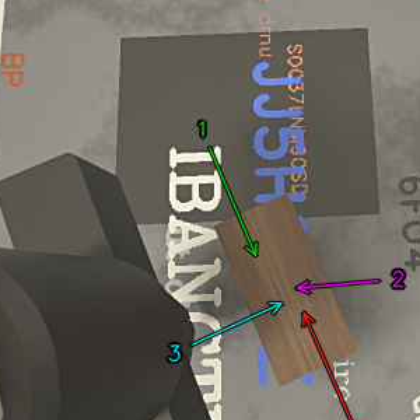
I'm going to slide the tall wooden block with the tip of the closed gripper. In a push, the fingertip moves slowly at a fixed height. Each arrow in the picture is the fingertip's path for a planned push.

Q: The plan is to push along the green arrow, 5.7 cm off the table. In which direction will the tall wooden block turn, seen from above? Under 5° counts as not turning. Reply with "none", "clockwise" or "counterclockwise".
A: counterclockwise

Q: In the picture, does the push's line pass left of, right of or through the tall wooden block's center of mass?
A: Left of it

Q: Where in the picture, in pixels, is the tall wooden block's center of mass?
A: (292, 285)

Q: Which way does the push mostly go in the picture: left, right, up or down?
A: down

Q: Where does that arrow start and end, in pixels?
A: From (209, 147) to (255, 255)
